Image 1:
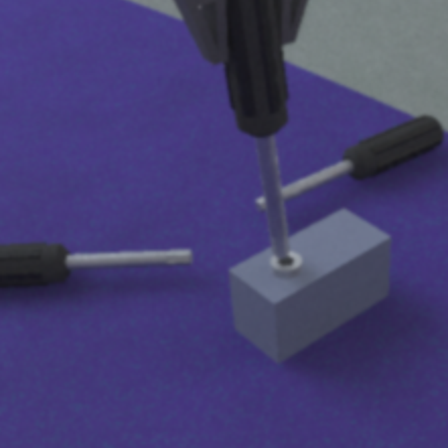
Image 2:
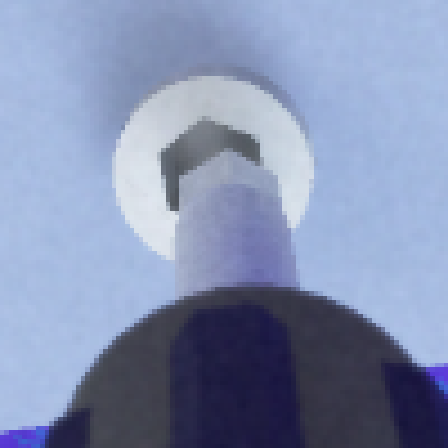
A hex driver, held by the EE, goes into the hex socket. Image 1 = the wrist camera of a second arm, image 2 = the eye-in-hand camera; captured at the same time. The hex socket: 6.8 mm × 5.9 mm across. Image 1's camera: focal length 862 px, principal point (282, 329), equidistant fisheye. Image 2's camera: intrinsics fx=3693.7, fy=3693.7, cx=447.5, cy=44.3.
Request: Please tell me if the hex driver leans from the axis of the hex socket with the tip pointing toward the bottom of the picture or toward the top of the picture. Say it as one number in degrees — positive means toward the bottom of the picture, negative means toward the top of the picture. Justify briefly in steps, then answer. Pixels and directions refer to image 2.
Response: Tip at (229, 202)
50 mm back along its center line: (250, 439)
If it were straight, that would be at (160, 443)
The difference has a component of 3.8 px toward the top of the picture
At about 21.96 px/mm, that's 3.8 / 21.96 = 0.2 mm
Its tail end leans asin(0.2 / 50) = 0° that way
So: 0
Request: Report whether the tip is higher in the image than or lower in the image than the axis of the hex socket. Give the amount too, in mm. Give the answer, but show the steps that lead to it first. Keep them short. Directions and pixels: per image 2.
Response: Tip at (229, 202), hex socket at (212, 173)
Gap along the axis ≈ 2.9 mm
Pushed straight in, it lands at (232, 191)
Its miss has a component of 18.2 px toward the bottom of the picture
Scale that way ≈ 16.85 px/mm
Offset = 18.2 / 16.85 = 1.1 mm
So: 1.1 mm lower
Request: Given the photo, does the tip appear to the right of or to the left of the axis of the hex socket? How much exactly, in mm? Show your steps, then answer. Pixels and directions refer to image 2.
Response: Tip at (229, 202), hex socket at (212, 173)
Gap along the axis ≈ 2.9 mm
Pushed straight in, it lands at (232, 191)
Its miss has a component of 19.1 px to the right
Scale that way ≈ 17.2 px/mm
Offset = 19.1 / 17.2 = 1.1 mm
So: 1.1 mm right
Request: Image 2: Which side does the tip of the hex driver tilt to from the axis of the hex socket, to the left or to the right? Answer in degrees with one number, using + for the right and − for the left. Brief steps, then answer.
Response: Tip at (229, 202)
50 mm back along its center line: (250, 439)
If it were straight, that would be at (160, 443)
The difference has a component of 88.9 px to the right
At about 22.71 px/mm, that's 88.9 / 22.71 = 3.9 mm
Its tail end leans asin(3.9 / 50) = 4° that way, so its tip points to the left
So: -4
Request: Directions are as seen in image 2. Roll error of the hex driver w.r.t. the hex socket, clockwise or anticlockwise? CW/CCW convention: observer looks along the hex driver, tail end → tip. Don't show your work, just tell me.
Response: clockwise
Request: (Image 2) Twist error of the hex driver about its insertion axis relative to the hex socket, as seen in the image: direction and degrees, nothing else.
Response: clockwise 9°
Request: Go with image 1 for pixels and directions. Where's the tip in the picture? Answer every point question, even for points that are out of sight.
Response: (281, 254)
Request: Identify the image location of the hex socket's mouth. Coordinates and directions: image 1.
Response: (286, 260)
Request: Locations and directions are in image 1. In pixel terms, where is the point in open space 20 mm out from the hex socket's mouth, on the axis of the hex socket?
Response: (283, 215)
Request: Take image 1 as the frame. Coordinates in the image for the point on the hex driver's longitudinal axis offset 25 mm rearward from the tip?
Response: (273, 198)
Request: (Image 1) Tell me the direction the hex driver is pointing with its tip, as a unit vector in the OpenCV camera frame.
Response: [0.11, 0.71, 0.70]
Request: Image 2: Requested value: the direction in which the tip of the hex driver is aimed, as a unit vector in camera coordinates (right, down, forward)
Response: [-0.08, -0.17, 0.98]
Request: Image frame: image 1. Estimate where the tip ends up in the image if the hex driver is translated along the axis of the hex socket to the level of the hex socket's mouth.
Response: (281, 260)
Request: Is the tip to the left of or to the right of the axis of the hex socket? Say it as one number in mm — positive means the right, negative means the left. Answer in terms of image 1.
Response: -1.5
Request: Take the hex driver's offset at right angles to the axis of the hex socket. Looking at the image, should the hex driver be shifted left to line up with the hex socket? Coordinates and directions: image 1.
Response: No
